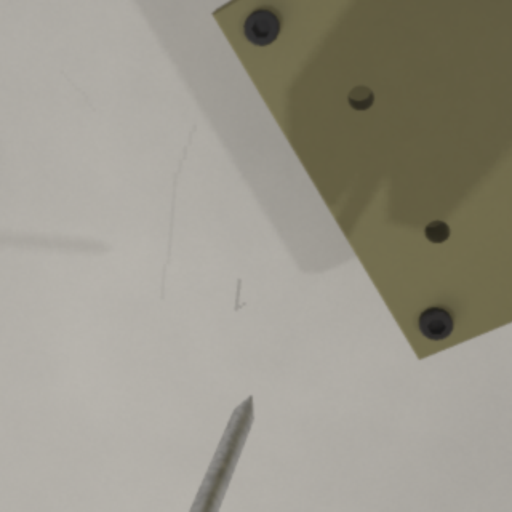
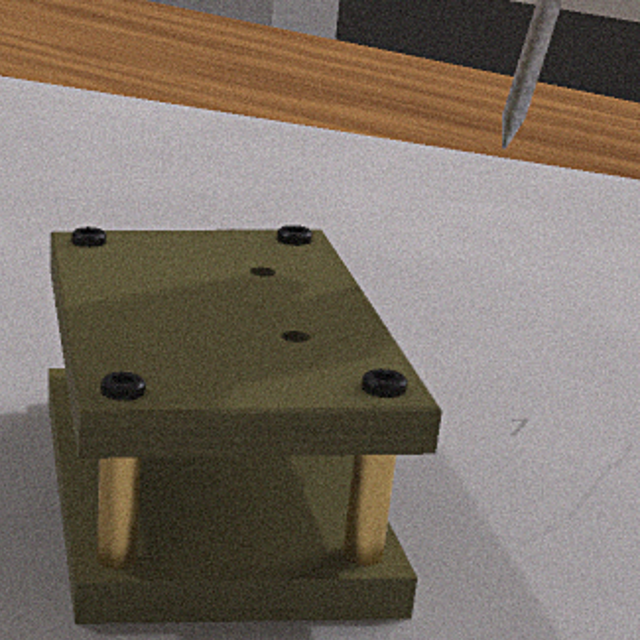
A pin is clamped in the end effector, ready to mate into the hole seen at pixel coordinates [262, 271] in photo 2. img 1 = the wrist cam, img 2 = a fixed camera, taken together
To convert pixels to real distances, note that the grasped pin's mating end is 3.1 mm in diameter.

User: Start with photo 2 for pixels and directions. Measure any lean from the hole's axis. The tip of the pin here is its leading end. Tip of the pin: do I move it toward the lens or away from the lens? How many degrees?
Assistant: Toward the lens, 4°
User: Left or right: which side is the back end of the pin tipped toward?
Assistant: Right
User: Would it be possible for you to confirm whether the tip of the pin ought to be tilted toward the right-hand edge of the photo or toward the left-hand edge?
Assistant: It ought to be tilted toward the right-hand edge.
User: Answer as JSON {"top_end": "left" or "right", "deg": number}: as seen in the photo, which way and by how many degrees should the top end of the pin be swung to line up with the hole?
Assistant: {"top_end": "left", "deg": 8}
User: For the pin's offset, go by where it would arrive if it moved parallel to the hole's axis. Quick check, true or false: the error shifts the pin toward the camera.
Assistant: False
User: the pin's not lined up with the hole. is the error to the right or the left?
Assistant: to the right
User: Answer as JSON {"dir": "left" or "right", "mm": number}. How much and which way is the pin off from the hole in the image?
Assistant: {"dir": "right", "mm": 31.0}
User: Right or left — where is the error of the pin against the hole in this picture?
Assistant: Right
